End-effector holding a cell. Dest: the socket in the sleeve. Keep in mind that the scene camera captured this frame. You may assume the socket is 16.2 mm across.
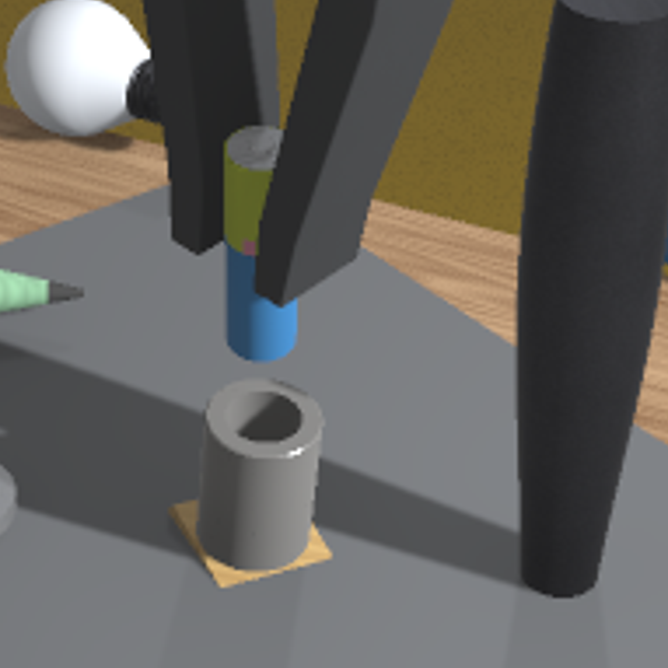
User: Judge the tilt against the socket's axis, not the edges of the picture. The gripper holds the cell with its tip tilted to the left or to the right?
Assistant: The tip is tilted to the right.

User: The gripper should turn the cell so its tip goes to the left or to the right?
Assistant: So the tip goes to the left.

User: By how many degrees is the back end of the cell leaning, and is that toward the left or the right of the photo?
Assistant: 4°, toward the left.

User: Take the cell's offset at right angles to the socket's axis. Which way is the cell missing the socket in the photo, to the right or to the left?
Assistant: It's missing it to the left.

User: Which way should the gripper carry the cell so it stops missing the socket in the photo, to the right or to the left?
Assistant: It should carry it to the right.

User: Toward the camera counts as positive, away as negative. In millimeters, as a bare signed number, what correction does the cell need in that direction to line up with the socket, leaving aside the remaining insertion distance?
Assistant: 2.0

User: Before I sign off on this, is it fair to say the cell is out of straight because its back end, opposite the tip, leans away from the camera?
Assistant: No
